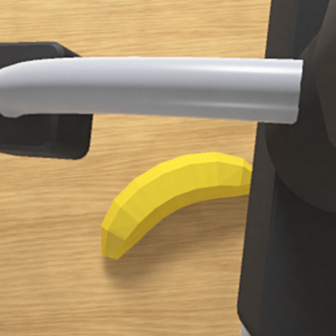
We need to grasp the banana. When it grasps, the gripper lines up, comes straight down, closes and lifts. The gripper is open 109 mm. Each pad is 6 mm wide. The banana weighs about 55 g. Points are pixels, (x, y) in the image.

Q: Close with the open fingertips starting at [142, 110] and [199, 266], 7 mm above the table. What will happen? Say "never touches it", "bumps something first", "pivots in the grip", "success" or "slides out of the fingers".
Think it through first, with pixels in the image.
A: Way in: clear.
The fingers overlap it by 20 mm from their tips.
Width at the pads: 31 mm
Once gripped, the pads press on it about 5° from head-on.
Weight: about 55 g
Center of mass: [173, 193], 5 mm horizontally from the middle of where it's gripped
The pads can hold that.
Answer: success
